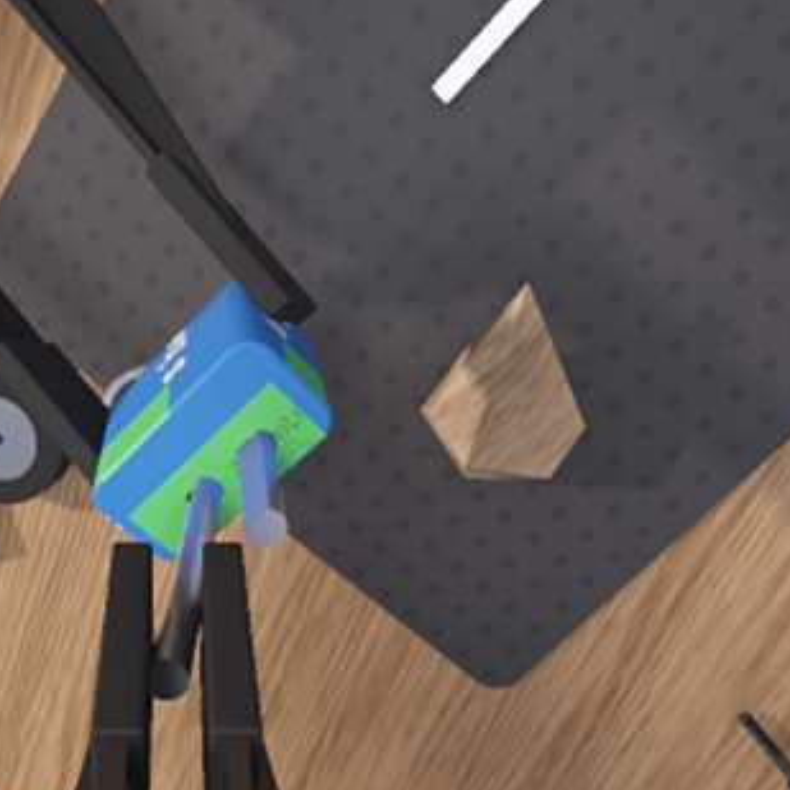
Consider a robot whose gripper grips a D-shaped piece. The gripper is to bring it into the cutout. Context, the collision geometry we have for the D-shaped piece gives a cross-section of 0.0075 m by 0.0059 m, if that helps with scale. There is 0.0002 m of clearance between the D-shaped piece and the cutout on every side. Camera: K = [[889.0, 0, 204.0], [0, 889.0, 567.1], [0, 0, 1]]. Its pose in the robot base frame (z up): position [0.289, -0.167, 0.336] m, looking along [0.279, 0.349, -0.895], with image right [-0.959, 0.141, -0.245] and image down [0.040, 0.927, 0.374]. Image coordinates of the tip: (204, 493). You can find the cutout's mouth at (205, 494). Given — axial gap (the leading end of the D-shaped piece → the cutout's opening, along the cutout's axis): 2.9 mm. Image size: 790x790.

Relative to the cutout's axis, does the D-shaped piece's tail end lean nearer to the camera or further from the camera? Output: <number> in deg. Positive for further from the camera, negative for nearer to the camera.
-3
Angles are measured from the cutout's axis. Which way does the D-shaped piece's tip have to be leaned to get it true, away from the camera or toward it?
Toward
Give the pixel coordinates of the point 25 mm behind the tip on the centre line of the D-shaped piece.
(191, 552)
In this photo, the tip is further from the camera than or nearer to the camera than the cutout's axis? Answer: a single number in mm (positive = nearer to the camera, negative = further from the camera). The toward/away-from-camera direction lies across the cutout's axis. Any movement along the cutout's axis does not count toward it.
1.9
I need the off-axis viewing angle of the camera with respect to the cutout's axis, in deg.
28
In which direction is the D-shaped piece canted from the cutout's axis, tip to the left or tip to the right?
right
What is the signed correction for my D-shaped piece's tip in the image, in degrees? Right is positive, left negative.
-5°
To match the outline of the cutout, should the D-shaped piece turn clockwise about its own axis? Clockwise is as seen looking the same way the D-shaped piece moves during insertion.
yes
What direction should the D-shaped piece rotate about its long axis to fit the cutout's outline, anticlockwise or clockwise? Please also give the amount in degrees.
26 deg clockwise
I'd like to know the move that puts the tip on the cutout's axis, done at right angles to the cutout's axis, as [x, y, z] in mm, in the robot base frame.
[0.2, 1.9, -0.4]
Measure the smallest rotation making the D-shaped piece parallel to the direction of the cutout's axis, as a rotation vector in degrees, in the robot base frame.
[-4, -5, 0]
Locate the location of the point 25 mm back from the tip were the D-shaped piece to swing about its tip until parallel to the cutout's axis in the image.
(204, 559)
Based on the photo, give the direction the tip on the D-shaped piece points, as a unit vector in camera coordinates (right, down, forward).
[0.09, -0.50, 0.86]
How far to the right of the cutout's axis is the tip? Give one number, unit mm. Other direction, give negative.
-0.1
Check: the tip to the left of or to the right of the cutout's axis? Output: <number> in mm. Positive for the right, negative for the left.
-0.1
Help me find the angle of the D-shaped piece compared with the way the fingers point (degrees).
8
